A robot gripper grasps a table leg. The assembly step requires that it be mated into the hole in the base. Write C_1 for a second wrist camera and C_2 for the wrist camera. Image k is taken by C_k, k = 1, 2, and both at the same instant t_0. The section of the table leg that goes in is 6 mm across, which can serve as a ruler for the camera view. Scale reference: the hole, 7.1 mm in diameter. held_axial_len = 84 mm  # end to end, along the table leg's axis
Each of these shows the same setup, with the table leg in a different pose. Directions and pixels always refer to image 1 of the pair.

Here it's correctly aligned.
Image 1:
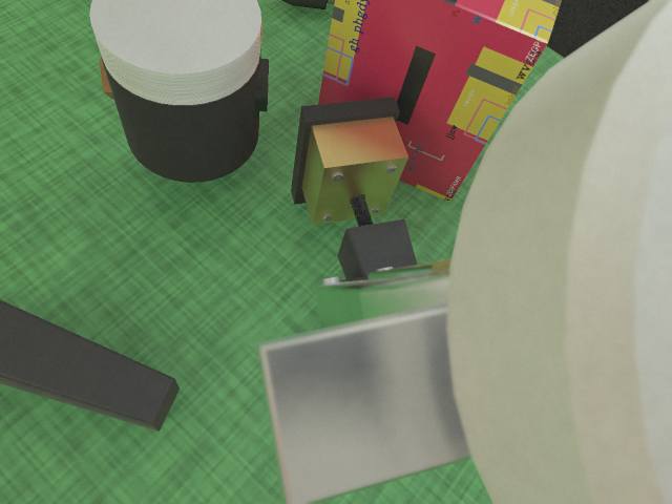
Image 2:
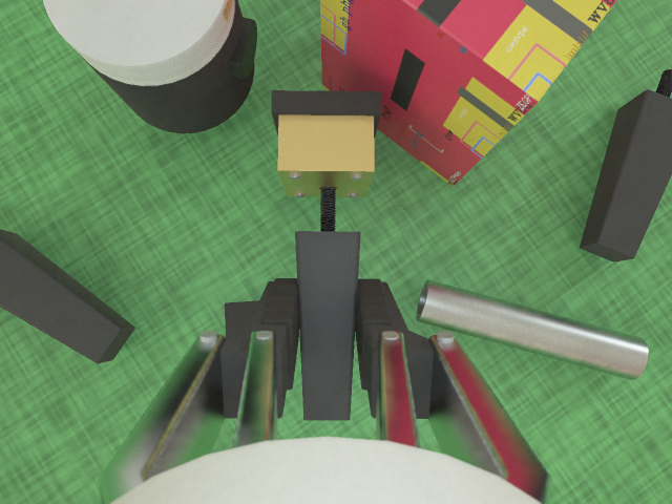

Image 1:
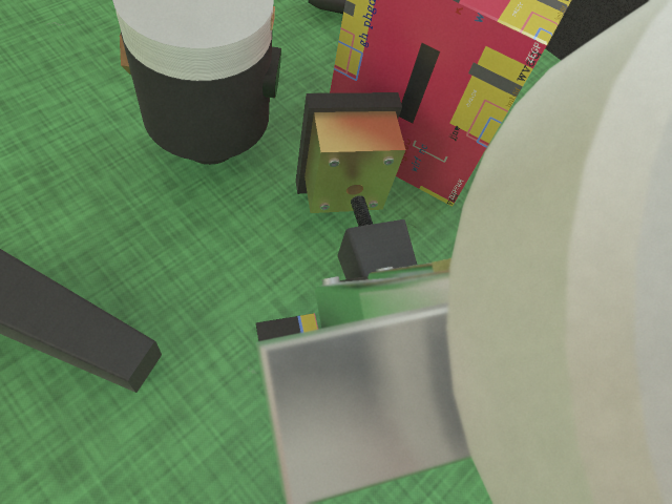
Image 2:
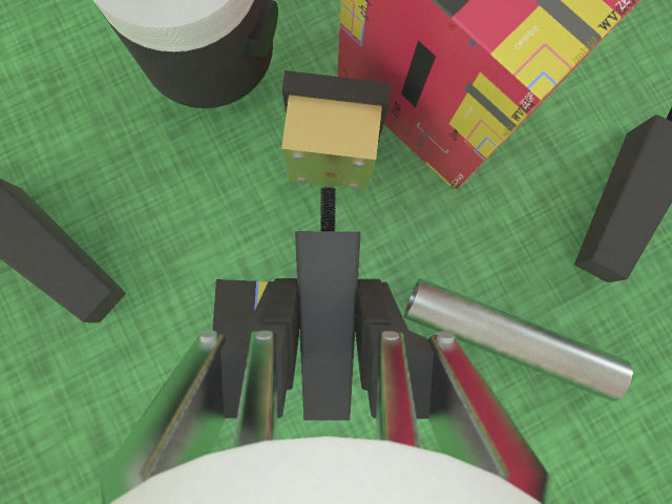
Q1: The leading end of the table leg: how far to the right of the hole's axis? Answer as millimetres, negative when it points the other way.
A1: 0
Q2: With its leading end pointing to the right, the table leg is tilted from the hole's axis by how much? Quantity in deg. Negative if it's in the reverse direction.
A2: -5.8
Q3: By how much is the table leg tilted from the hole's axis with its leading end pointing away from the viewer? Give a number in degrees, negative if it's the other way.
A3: -3.4
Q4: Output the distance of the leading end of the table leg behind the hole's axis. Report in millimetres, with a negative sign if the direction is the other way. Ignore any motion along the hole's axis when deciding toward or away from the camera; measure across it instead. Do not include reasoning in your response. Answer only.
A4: -2
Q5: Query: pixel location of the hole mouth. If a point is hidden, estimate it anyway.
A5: (354, 189)
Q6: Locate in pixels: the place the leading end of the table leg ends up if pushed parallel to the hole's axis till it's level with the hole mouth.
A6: (354, 187)

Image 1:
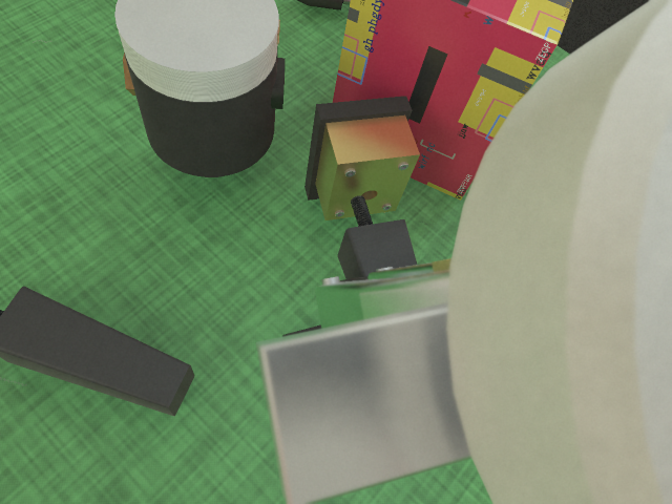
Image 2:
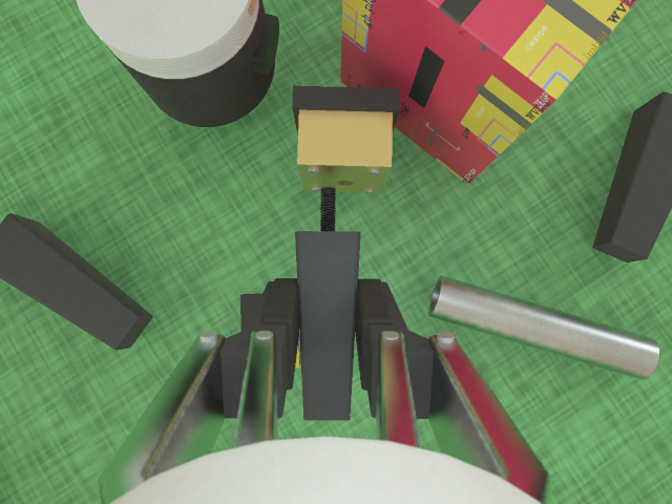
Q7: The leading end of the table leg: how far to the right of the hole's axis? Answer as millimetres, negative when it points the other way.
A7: -5
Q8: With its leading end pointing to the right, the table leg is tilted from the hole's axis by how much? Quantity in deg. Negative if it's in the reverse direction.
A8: -1.2
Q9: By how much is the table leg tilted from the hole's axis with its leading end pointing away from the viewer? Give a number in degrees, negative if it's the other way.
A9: -0.4
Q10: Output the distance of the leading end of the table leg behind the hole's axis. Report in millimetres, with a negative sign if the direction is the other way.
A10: -5
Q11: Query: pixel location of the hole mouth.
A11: (369, 195)
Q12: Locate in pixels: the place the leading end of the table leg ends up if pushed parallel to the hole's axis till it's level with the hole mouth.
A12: (355, 193)

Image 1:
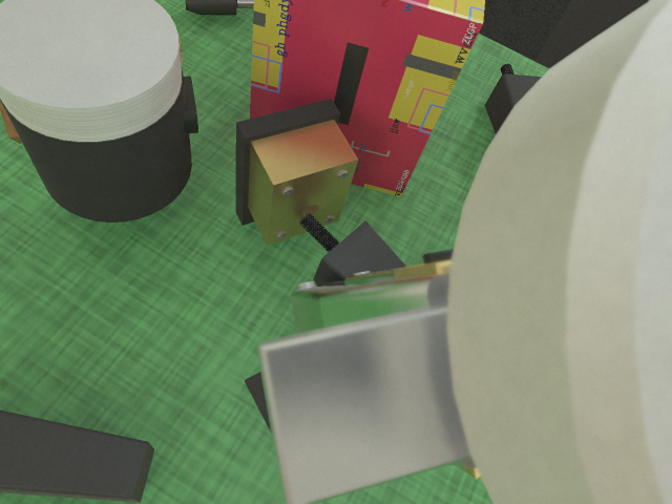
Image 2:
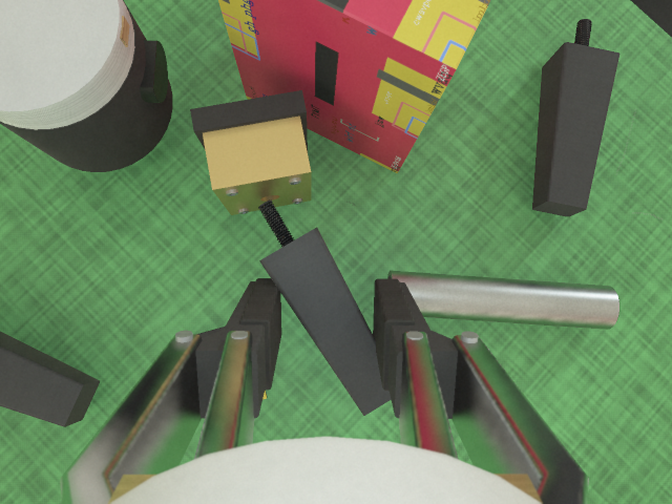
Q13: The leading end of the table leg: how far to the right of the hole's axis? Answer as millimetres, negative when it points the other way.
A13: -3
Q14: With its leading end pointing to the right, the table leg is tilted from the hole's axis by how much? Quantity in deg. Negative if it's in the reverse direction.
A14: -16.7
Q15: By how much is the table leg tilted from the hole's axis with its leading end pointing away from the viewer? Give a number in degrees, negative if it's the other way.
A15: -11.3
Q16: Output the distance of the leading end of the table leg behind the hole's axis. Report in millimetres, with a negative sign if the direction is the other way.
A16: 1
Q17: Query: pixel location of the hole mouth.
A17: (310, 210)
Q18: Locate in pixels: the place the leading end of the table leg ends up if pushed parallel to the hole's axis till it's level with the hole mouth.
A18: (303, 216)

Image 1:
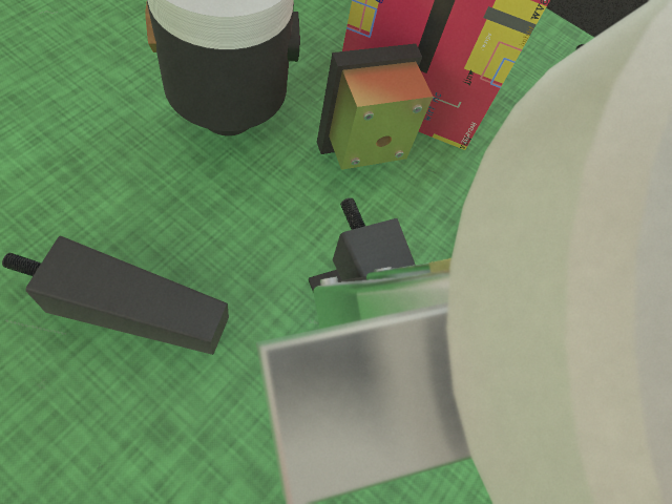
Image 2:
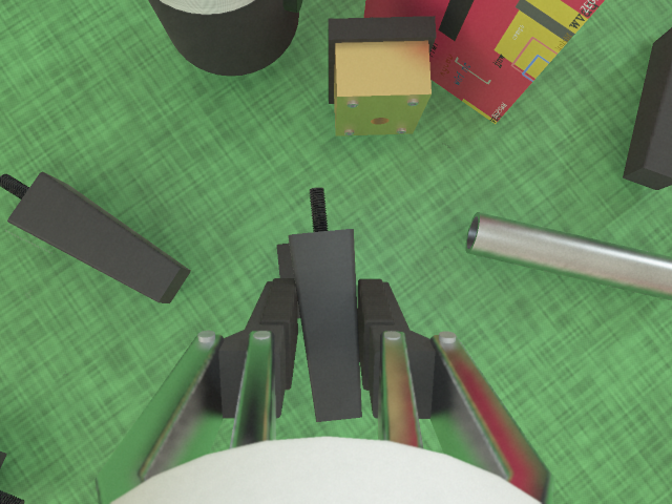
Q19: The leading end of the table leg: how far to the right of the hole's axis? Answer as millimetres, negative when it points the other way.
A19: -23
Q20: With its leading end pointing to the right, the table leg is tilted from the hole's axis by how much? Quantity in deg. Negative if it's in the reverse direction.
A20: -3.5
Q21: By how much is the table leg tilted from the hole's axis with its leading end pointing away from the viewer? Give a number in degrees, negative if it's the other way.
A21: -1.3
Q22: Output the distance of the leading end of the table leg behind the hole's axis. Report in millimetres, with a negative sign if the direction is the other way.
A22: -10
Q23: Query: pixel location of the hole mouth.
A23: (383, 141)
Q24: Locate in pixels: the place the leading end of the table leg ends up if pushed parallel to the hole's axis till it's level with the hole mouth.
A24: (328, 150)

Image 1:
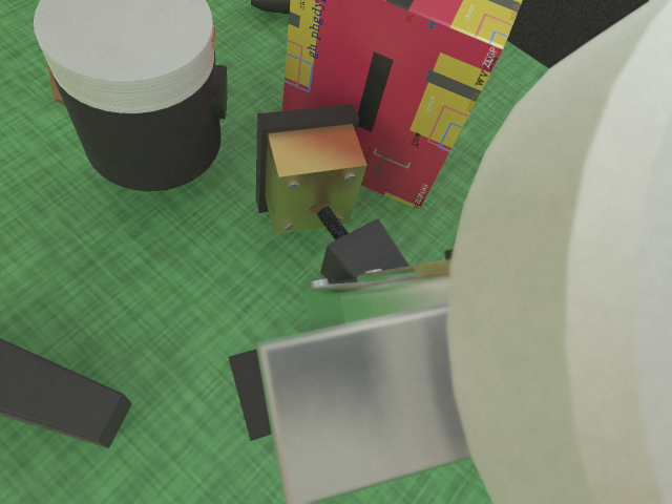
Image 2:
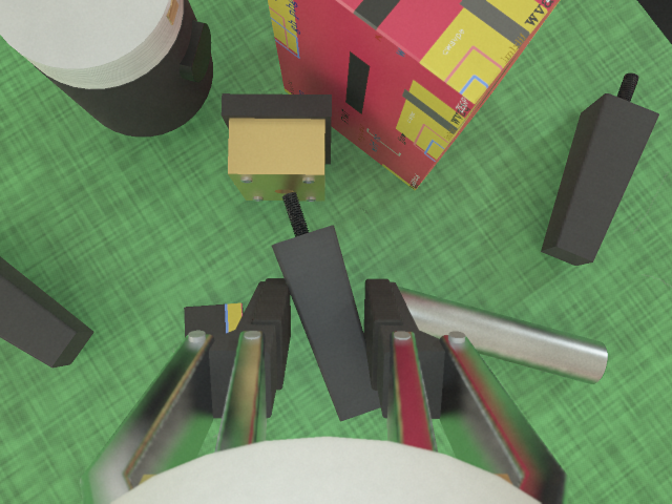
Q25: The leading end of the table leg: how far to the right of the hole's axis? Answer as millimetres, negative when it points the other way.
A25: 1
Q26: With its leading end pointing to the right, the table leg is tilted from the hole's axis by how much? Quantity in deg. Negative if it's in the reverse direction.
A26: -18.3
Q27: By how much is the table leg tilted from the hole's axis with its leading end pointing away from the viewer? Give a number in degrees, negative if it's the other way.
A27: -4.5
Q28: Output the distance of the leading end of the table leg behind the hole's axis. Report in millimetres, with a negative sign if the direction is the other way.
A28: 1
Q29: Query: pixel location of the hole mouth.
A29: (318, 208)
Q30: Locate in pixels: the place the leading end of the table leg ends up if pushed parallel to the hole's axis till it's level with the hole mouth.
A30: (322, 208)
